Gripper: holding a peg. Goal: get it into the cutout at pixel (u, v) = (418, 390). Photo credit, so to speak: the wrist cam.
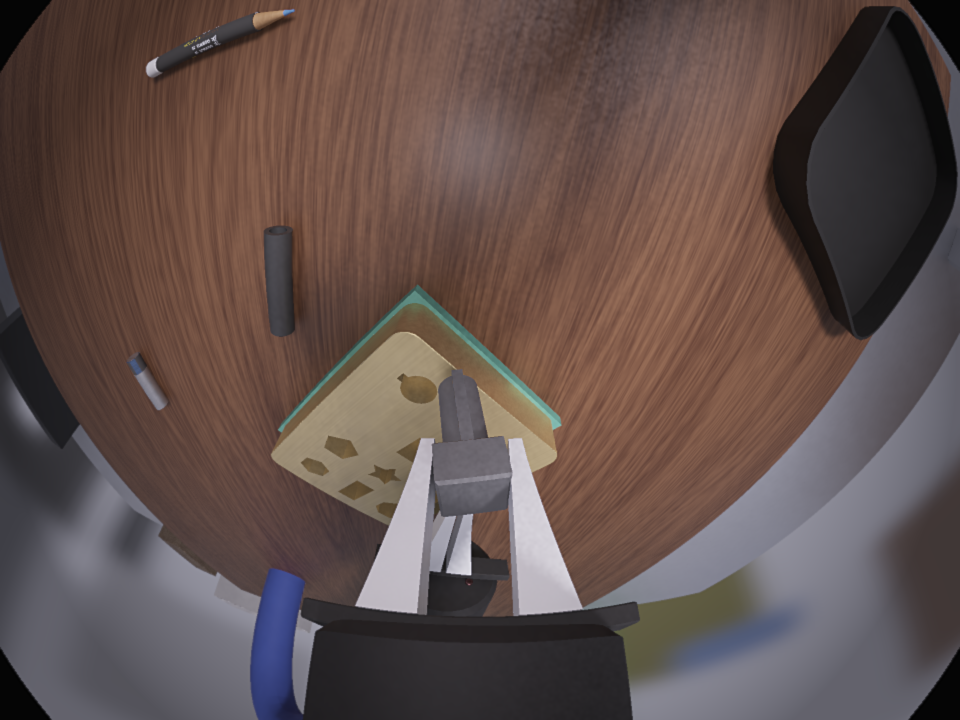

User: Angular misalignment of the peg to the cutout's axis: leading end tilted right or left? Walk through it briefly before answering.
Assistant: Leading end at [457, 389]
50 mm back along its center line: [474, 496]
If it were straight, that would be at [447, 496]
The difference has a component of 26.2 px right
At about 3.19 px/mm, that's 26.2 / 3.19 = 8.2 mm
Its rear end leans asin(8.2 / 50) = 9° that way, so its leading end points left
=> left
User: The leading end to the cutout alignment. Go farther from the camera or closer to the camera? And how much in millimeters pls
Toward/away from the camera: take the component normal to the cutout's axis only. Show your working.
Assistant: Leading end at [457, 389], cutout at [418, 390]
Gap along the axis ≈ 5.7 mm
Pushed straight in, it lands at [458, 380]
Its miss has a component of 16.2 px closer to the camera
Scale that way ≈ 1.72 px/mm
Offset = 16.2 / 1.72 = 9.4 mm
=> 9.4 mm farther
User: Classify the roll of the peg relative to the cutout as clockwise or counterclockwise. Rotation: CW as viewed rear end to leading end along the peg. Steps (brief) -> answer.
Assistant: Across its leading end, its midline runs from [438, 391] to [477, 387]
Matched to the cutout, that would run from [444, 400] to [472, 378]
So it's rolled about 42° clockwise
=> clockwise
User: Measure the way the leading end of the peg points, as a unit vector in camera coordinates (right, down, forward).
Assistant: [-0.15, -0.61, 0.78]
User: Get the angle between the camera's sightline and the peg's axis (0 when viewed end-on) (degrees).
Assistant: 43
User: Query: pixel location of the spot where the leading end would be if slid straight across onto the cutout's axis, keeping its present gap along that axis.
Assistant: [416, 399]
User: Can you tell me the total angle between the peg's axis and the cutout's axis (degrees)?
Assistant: 10
